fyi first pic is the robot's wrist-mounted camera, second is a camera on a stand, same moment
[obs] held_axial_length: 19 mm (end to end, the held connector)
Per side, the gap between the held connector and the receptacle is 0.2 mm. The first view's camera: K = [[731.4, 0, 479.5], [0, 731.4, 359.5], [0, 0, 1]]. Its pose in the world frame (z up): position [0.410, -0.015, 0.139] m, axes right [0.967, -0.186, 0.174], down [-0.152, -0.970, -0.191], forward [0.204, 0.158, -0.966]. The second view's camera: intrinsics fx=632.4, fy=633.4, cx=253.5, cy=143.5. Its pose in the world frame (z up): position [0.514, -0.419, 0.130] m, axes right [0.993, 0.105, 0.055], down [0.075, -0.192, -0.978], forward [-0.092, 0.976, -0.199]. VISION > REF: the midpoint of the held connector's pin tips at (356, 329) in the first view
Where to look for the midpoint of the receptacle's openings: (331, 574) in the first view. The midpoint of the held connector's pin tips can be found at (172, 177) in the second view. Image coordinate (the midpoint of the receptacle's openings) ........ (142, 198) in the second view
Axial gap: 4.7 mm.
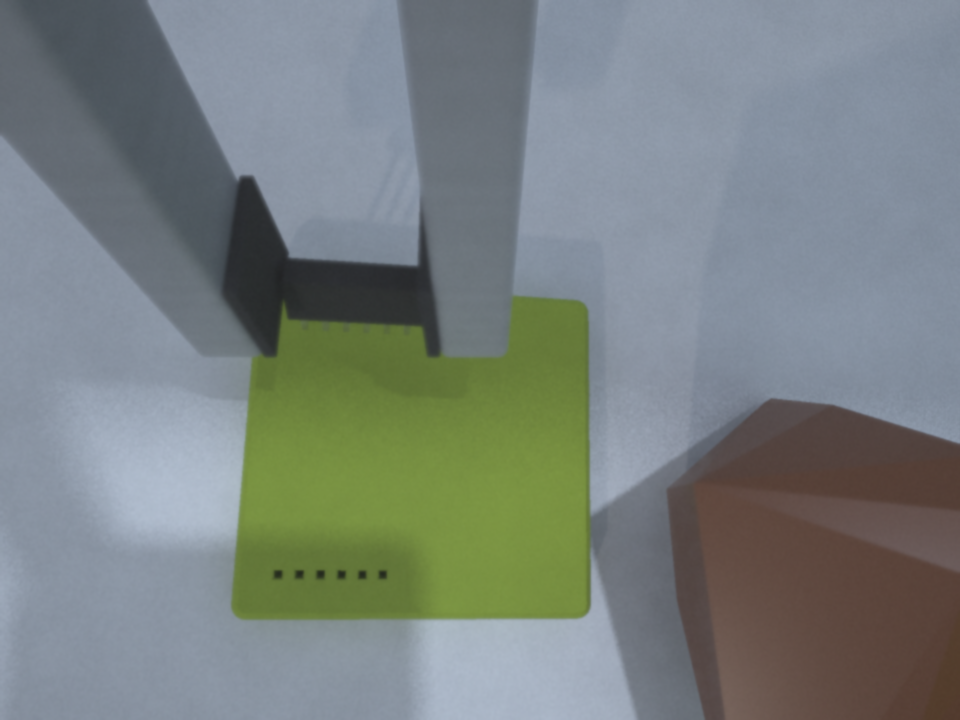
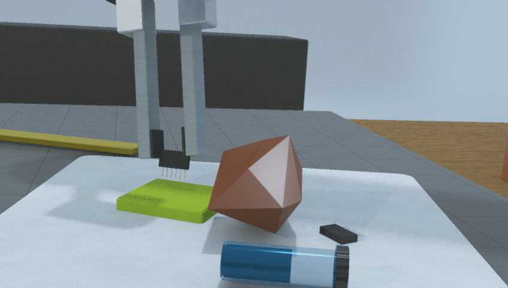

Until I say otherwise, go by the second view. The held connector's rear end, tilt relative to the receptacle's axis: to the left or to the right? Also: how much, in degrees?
right, 4 degrees
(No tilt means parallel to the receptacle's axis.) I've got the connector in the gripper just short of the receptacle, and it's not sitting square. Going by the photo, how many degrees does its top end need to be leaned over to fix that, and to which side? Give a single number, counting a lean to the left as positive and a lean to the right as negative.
4°
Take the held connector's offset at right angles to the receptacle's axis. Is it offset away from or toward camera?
Away
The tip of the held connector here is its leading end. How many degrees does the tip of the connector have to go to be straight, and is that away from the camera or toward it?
12°, away from the camera
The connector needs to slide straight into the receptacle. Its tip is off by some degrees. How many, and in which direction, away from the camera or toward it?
12 degrees, toward the camera.
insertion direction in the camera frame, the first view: [-0.17, 0.19, 0.97]
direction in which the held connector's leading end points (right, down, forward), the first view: [-0.15, 0.40, 0.91]
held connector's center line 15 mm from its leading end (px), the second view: (174, 157)
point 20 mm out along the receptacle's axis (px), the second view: (143, 169)
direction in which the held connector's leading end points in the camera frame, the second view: [-0.10, 0.99, -0.01]
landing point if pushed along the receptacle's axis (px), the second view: (172, 184)
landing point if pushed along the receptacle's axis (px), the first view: (356, 335)
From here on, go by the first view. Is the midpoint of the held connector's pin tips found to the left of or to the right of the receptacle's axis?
right
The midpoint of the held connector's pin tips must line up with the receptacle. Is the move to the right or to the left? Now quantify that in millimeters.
left, 2.9 mm
